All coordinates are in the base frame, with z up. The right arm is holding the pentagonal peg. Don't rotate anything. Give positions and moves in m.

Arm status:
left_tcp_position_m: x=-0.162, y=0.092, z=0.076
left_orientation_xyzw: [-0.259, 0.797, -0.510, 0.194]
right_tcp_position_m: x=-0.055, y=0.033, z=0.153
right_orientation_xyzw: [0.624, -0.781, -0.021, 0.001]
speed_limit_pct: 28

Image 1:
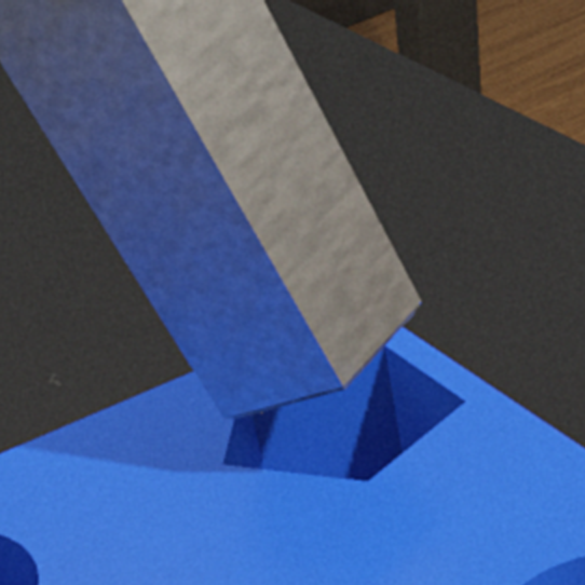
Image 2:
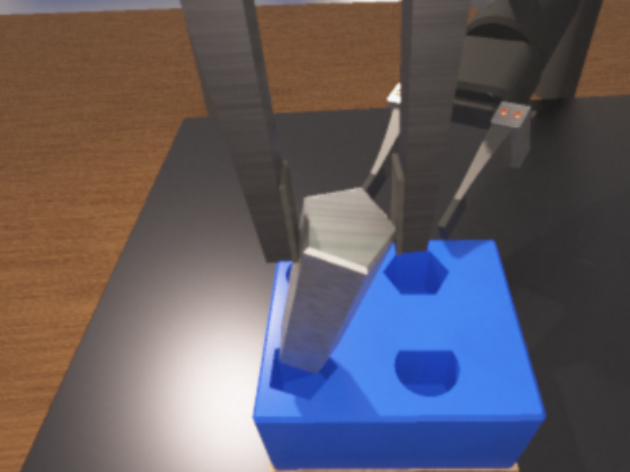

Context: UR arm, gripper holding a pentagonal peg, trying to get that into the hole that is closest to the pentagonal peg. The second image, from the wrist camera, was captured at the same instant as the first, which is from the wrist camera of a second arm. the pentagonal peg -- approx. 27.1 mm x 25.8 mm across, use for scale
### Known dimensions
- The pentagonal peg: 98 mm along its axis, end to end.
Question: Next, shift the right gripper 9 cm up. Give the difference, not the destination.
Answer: x=0.000, y=0.000, z=0.090
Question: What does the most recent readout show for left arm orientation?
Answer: [-0.259, 0.797, -0.510, 0.194]
